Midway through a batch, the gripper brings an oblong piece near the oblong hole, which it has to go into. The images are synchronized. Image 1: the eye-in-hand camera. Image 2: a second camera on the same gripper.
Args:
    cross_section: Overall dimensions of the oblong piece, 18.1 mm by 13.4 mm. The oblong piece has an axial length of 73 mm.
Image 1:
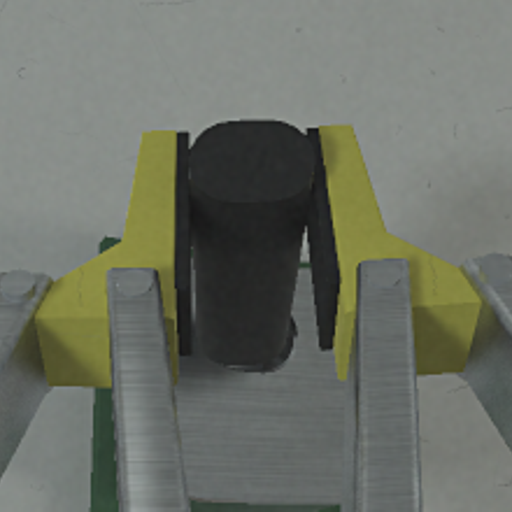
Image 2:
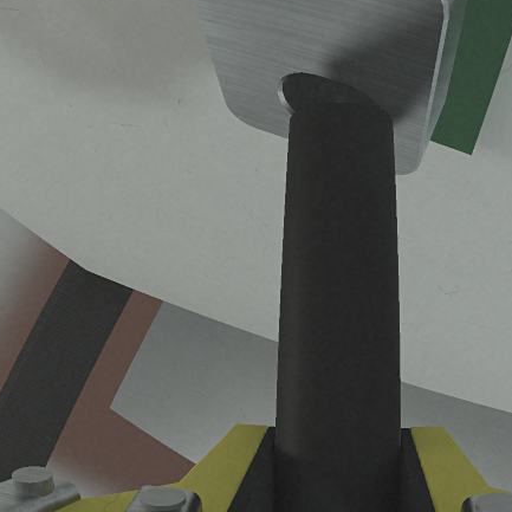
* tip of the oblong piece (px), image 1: (242, 334)
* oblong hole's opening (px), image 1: (250, 332)
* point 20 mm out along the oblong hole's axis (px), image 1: (292, 303)
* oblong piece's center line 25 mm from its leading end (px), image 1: (244, 287)
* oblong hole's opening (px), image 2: (331, 109)
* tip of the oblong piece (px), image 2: (341, 124)
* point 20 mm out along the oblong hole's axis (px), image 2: (283, 200)
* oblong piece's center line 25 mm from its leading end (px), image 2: (339, 262)
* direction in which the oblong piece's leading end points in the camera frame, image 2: [0.01, -0.93, 0.37]
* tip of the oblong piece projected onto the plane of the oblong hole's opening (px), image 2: (348, 109)
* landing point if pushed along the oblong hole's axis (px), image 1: (235, 339)
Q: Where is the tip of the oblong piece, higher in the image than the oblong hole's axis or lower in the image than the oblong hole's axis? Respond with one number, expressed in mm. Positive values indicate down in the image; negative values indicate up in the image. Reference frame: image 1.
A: 1.7
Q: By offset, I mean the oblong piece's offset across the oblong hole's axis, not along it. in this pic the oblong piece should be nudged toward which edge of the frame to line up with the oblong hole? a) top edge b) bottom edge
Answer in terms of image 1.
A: a
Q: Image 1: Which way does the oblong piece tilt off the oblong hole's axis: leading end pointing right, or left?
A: right
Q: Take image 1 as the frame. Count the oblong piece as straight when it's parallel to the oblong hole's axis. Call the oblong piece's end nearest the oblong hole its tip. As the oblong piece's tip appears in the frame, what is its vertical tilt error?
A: Tip tilted down
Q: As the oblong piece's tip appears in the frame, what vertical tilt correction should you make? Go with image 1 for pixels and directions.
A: Tip tilted up
